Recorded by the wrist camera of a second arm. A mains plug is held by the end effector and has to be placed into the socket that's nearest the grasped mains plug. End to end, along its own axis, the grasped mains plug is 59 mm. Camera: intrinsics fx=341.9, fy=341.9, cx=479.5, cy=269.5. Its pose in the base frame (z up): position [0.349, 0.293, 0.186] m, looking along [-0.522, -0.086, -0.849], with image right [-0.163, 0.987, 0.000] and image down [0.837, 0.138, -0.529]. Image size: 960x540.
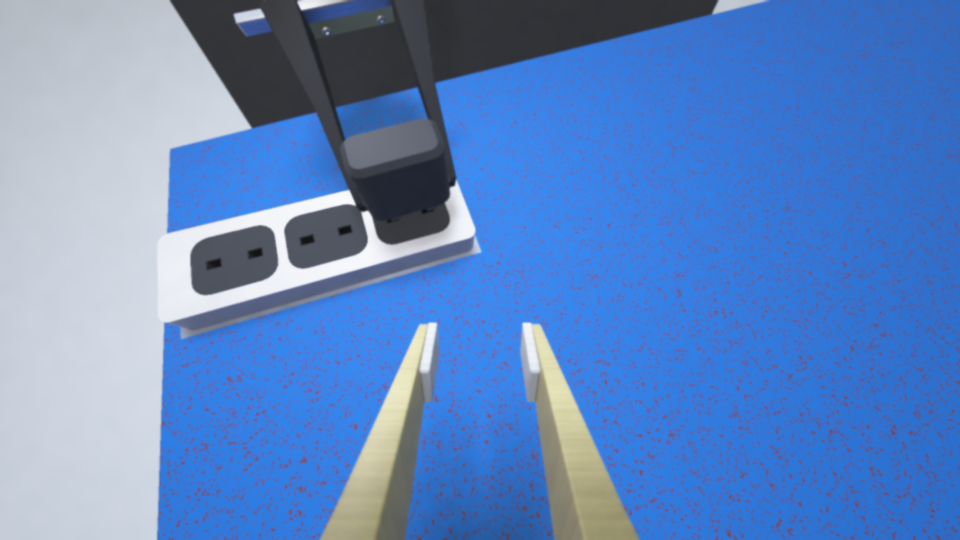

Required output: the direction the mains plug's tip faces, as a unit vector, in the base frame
[-0.18, -0.04, -0.98]

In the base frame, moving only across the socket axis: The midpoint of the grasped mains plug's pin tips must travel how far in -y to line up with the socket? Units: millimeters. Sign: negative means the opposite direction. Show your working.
Move right ≈ -2.4 mm, along [-0.42, 0.91, -0.01]
Move away from the camera ≈ 3.2 mm, along [-0.89, -0.42, 0.18]
y: -2.4 × 0.91 + 3.2 × -0.42 = -3.5 mm
So: 3.5

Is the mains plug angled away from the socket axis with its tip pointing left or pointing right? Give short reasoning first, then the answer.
Tip at (414, 212)
50 mm back along its center line: (395, 156)
If it were straight, that would be at (401, 155)
The difference has a component of 5.8 px left
At about 2.16 px/mm, that's 5.8 / 2.16 = 2.7 mm
Its tail end leans asin(2.7 / 50) = 3° that way, so its tip points right
So: right

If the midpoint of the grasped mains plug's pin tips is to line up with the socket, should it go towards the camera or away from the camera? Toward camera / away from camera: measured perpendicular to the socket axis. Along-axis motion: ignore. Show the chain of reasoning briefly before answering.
Tip at (414, 212), socket at (410, 213)
Gap along the axis ≈ 5.1 mm
Pushed straight in, it lands at (415, 216)
Its miss has a component of 4.4 px towards the camera
Scale that way ≈ 1.39 px/mm
Offset = 4.4 / 1.39 = 3.2 mm
So: away

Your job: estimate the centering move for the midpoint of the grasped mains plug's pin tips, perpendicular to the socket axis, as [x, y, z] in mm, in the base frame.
[-1.8, -3.5, 0.6]

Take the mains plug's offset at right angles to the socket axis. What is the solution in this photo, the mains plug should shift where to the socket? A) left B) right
A

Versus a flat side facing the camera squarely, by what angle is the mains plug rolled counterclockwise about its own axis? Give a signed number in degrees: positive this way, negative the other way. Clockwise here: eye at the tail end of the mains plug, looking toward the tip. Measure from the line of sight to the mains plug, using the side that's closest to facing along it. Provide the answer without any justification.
0
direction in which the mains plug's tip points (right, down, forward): [-0.01, 0.37, 0.93]
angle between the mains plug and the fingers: 72°
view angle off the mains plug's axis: 32°
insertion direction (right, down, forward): [-0.06, 0.38, 0.92]
